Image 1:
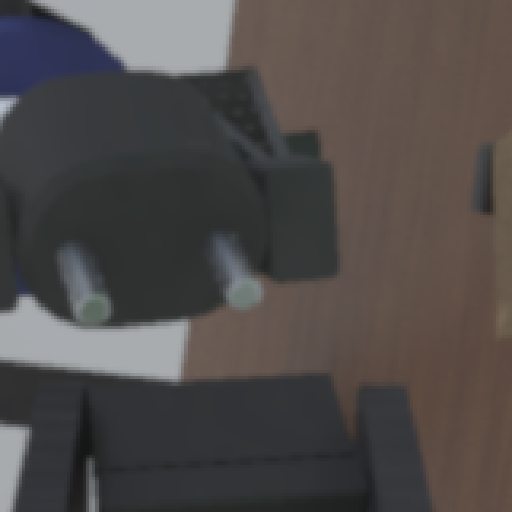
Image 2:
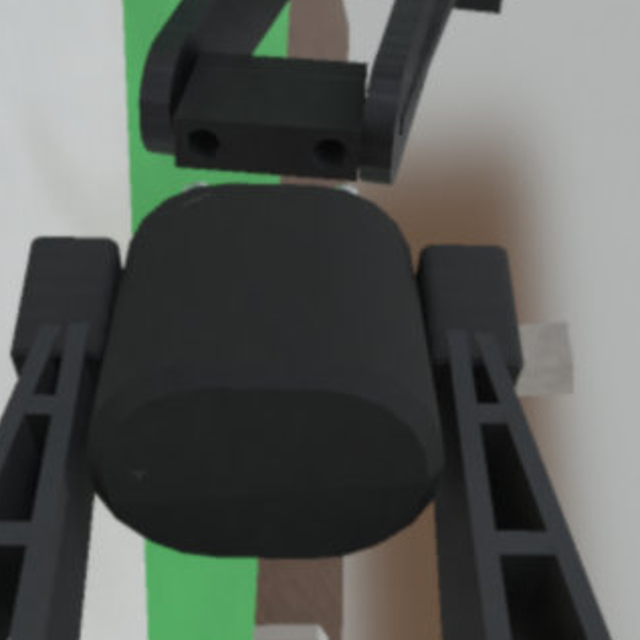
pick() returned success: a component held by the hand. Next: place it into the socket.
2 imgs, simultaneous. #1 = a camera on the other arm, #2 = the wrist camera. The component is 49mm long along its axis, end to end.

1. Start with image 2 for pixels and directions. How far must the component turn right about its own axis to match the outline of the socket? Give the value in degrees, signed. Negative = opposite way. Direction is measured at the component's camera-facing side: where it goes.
0
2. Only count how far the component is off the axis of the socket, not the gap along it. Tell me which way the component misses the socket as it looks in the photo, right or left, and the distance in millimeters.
Right, 2.1 millimeters
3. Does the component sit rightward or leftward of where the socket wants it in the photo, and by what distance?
Rightward, 2.1 mm
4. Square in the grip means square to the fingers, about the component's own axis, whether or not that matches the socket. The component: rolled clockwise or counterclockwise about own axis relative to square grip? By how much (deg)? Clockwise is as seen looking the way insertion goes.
0°
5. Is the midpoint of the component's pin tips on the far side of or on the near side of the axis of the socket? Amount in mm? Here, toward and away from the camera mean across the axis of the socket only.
4.5 mm to the near side
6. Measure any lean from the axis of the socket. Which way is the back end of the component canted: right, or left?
It's canted right.
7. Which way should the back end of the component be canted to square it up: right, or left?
It should be canted left.
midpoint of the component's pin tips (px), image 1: (170, 303)
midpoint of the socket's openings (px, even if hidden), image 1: (210, 411)
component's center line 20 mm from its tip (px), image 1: (140, 233)
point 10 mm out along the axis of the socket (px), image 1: (201, 367)
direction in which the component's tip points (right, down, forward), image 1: [0.22, 0.41, -0.89]
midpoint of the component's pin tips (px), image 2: (270, 195)
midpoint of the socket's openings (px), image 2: (266, 149)
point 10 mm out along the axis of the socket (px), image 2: (257, 184)
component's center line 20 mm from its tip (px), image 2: (268, 287)
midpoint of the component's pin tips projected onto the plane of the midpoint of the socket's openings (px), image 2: (286, 127)
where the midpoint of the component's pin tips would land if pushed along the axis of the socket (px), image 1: (184, 382)
